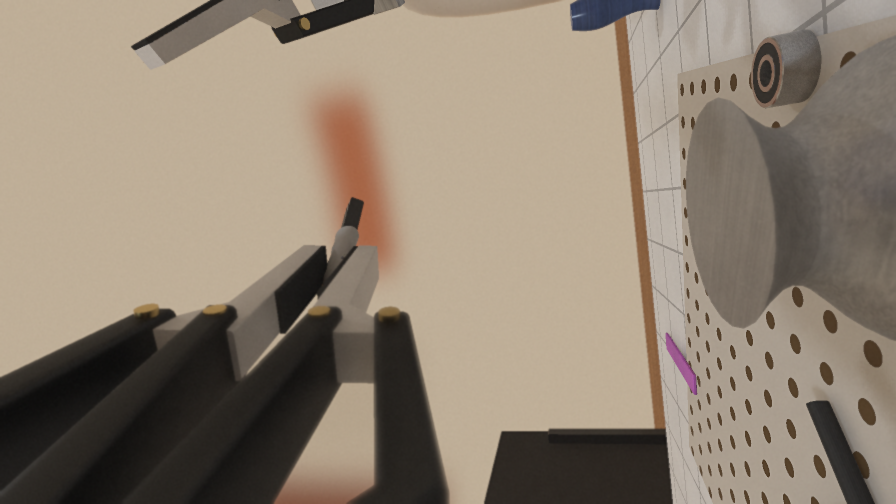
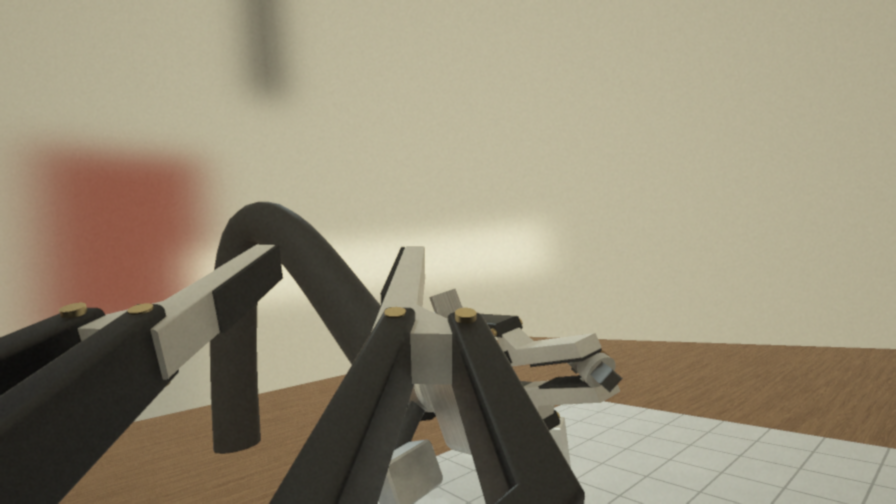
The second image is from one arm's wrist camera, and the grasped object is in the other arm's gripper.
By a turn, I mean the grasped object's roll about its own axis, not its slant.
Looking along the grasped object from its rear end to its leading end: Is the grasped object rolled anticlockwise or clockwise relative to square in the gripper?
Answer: Clockwise

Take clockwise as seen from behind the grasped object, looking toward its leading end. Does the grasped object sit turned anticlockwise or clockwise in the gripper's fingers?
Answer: Clockwise
